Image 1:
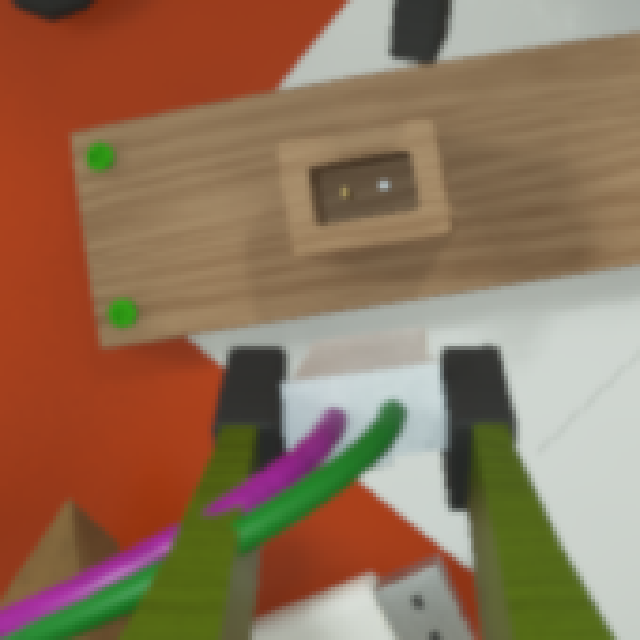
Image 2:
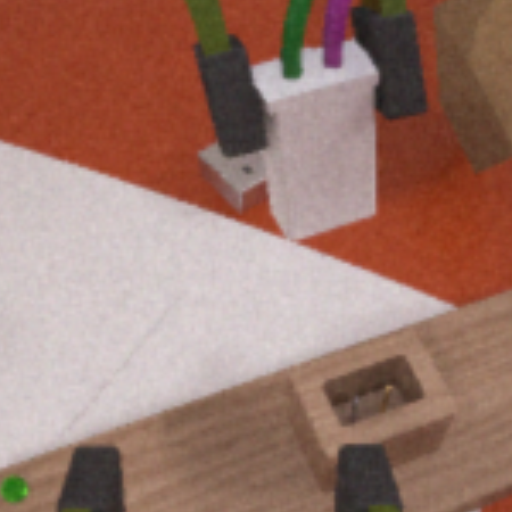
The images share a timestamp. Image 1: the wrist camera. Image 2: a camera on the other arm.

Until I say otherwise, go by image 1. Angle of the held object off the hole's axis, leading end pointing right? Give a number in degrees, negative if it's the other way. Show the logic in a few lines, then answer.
Leading end at (372, 365)
20 mm back along its center line: (366, 399)
If it were straight, that would be at (354, 383)
The difference has a component of 12.5 px right
At about 9.14 px/mm, that's 12.5 / 9.14 = 1.4 mm
Its tail end leans asin(1.4 / 20) = 4° that way, so its leading end points left
Answer: -4

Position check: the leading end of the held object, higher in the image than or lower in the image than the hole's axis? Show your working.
Leading end at (372, 365), hole at (363, 187)
Gap along the axis ≈ 17.5 mm
Pushed straight in, it lands at (384, 354)
Its miss has a component of 166.6 px down in the image
Scale that way ≈ 6.88 px/mm
Offset = 166.6 / 6.88 = 24.2 mm
Answer: lower

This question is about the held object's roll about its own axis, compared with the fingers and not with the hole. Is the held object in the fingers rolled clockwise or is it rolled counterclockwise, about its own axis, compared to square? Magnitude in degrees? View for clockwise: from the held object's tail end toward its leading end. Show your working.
Across its leading end, its midline runs from (315, 373) to (430, 357)
Square in the fingers, that would run from (314, 365) to (430, 365)
So it's rolled about 8° counterclockwise
Answer: counterclockwise, 8°

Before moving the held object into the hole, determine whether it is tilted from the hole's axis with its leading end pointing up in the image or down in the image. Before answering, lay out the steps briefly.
Leading end at (372, 365)
20 mm back along its center line: (366, 399)
If it were straight, that would be at (354, 383)
The difference has a component of 16.7 px down in the image
At about 9.11 px/mm, that's 16.7 / 9.11 = 1.8 mm
Its tail end leans asin(1.8 / 20) = 5° that way, so its leading end points up in the image
Answer: up

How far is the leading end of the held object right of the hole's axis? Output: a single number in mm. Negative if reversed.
3.1
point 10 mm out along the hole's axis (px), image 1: (355, 181)
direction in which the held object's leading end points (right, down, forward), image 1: [0.03, -0.12, 0.99]
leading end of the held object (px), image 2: (322, 212)
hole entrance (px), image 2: (373, 389)
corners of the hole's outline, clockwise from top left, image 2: (319, 382), (403, 352), (427, 396), (342, 428)
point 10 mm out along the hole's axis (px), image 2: (380, 358)
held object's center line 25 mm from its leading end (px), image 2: (313, 86)
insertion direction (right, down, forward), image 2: [0.04, 0.45, 0.89]
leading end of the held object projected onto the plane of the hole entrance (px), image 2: (318, 276)
